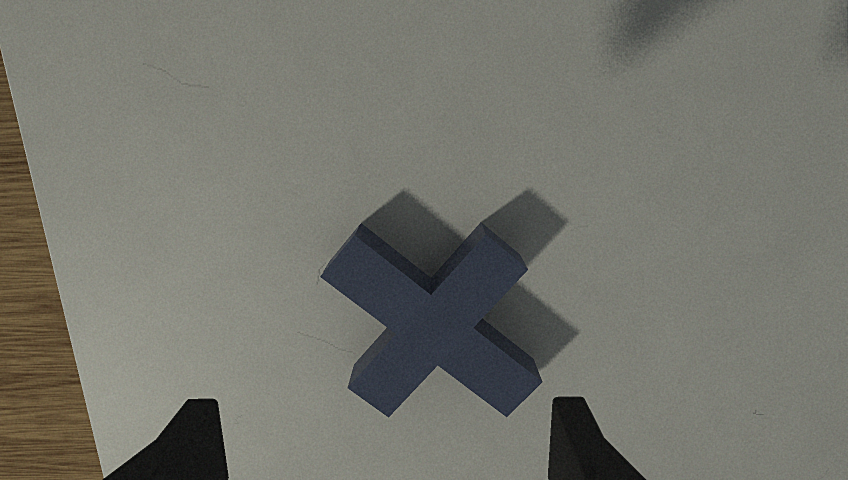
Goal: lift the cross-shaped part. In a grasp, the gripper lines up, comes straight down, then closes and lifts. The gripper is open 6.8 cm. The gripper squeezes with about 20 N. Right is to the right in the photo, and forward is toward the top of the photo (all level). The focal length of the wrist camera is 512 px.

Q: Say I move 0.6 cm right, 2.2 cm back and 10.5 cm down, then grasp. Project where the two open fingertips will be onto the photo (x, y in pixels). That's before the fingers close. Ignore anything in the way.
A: (342, 321) and (505, 320)

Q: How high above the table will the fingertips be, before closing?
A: 1.1 cm

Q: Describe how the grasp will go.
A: It's held firmly, and lifts cleanly.

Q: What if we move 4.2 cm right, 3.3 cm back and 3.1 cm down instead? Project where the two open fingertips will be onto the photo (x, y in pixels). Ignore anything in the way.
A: (427, 467) and (667, 466)

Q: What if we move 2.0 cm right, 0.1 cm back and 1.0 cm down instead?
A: (328, 416) and (626, 415)

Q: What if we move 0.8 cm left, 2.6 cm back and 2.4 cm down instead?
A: (240, 463) and (494, 462)

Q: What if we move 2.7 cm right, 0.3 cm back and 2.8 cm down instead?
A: (367, 380) and (627, 379)

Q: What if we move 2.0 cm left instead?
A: (131, 437) and (453, 436)

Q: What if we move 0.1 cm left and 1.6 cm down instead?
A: (246, 397) and (532, 395)
